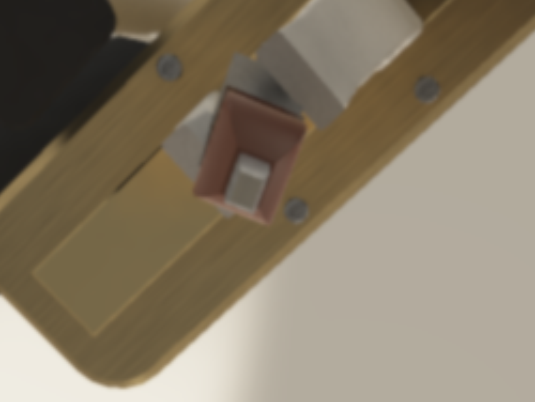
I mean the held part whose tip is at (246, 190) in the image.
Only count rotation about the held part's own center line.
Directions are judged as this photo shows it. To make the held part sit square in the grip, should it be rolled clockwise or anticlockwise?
Clockwise
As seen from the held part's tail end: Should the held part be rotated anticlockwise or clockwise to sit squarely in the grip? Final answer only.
Anticlockwise
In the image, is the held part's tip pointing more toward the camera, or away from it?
Toward
